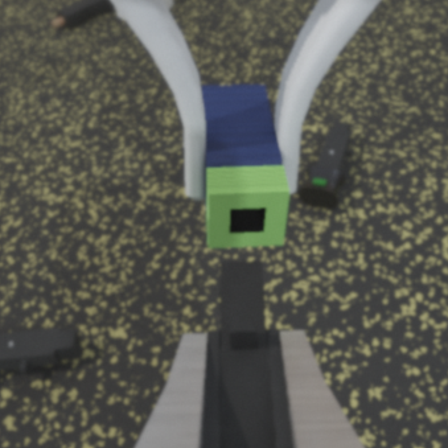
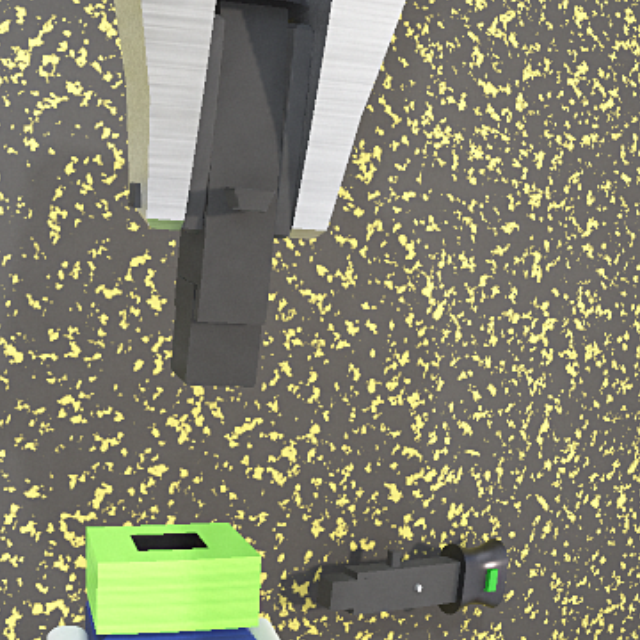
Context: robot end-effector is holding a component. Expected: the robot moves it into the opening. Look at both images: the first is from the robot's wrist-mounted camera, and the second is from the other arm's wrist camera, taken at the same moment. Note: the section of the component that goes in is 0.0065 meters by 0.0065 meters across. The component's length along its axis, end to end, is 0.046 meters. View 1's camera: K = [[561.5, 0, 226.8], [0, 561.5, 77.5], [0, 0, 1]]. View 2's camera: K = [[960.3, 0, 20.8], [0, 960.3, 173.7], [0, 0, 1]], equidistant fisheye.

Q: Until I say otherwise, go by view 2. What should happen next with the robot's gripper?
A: Tilt the component's back end 6° to the left and 8° away from the viewer, pivoting on its tip. Twist it 3° clockwise, as seen from its back end. Shift the component 4.0 mm to the left and 5.0 mm away from the viewer. Then slide it straight in.
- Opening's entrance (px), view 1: (247, 220)
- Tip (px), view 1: (241, 276)
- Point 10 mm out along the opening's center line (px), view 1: (253, 263)
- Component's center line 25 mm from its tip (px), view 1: (246, 429)
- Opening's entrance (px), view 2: (168, 541)
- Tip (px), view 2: (211, 378)
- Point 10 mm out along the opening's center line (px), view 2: (169, 442)
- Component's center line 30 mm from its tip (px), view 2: (237, 51)
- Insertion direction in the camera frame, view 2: [0.00, 0.99, -0.14]
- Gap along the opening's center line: 16.6 mm
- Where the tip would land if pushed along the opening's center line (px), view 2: (209, 553)
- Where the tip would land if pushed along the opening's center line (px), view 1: (232, 200)

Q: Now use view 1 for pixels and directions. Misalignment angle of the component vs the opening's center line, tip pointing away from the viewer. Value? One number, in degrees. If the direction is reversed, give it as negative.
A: 9

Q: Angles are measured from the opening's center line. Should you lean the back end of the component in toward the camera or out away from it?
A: away
